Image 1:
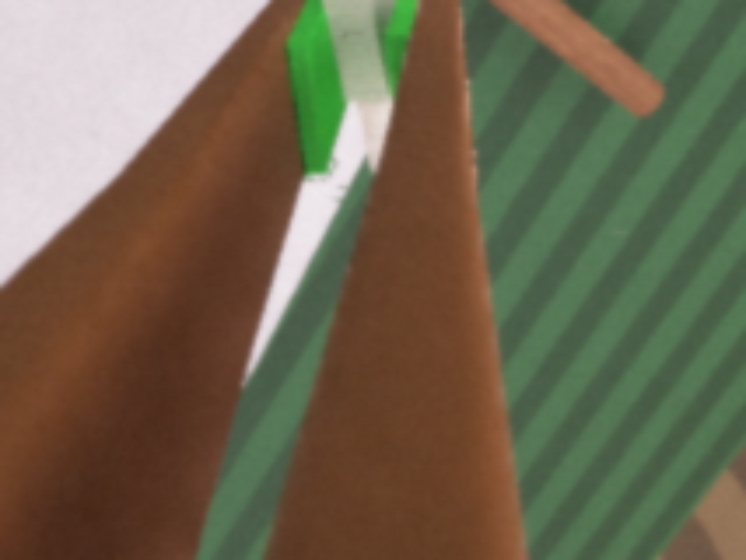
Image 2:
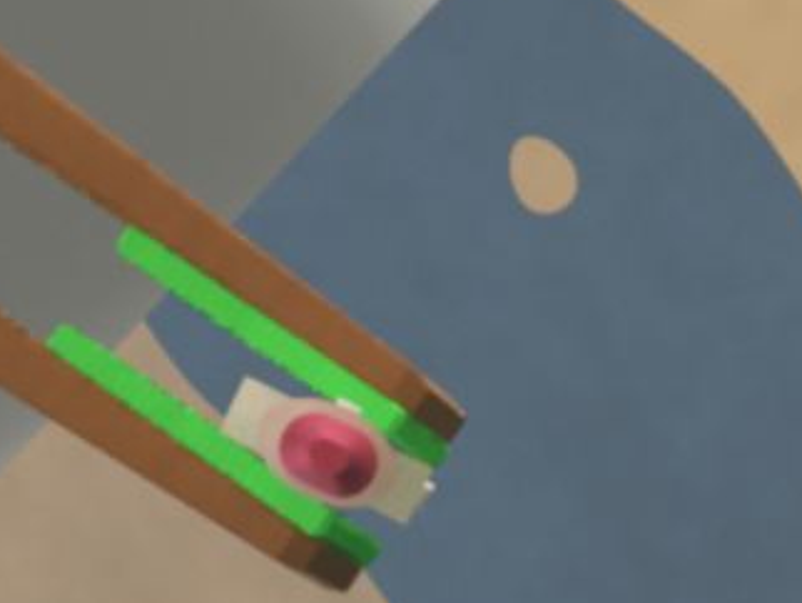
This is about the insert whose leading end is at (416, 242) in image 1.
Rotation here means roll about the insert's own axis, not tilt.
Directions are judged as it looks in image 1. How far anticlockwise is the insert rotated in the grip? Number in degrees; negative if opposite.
-9
